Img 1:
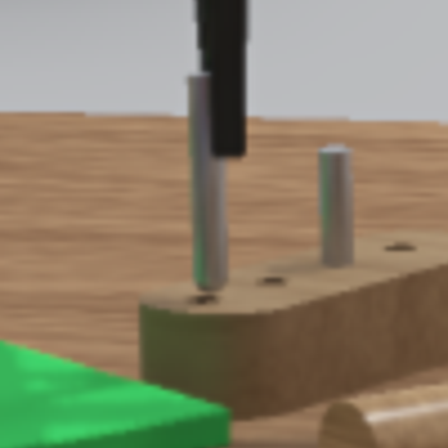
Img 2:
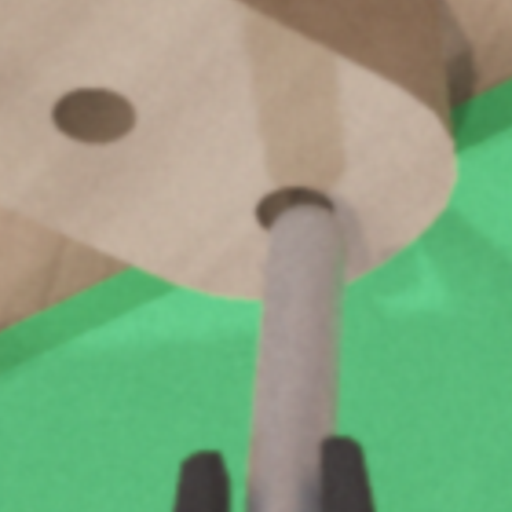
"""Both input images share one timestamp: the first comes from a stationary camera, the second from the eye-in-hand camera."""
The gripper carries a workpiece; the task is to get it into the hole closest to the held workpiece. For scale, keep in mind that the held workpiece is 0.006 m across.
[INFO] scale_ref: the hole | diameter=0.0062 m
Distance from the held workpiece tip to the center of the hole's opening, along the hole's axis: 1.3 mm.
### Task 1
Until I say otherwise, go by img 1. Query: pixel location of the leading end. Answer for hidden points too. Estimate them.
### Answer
[211, 293]
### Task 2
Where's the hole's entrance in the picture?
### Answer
[203, 299]
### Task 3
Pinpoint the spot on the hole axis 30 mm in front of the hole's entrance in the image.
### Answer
[198, 123]
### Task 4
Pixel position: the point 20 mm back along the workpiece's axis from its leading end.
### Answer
[207, 174]
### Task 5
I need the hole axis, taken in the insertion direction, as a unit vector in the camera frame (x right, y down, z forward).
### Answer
[0.02, 0.99, 0.10]
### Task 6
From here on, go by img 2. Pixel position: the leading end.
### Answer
[309, 213]
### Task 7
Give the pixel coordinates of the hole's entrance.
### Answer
[294, 212]
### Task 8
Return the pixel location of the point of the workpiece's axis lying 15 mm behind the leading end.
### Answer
[297, 382]
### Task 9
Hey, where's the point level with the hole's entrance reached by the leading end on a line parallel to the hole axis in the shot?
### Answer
[309, 200]
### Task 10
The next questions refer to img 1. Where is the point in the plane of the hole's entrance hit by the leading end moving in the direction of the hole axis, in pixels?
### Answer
[211, 301]
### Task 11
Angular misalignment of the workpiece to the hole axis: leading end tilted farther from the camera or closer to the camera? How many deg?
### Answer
4° closer
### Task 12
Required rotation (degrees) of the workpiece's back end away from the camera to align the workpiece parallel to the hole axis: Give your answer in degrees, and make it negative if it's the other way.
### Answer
-4
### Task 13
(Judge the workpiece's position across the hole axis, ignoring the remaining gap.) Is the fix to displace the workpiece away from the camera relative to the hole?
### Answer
Yes
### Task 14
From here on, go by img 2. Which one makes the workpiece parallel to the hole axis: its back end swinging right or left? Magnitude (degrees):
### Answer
4° right
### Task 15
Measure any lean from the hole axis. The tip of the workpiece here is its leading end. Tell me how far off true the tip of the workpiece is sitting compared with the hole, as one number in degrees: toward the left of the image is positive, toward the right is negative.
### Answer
-4°
